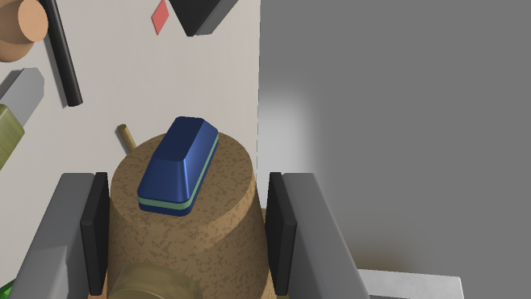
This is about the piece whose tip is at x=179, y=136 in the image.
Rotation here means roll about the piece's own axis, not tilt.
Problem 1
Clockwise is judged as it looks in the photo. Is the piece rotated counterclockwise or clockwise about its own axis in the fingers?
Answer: clockwise
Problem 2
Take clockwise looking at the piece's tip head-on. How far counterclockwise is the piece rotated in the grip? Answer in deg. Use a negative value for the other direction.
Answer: -16
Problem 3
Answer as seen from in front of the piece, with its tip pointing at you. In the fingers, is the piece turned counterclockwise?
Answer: no
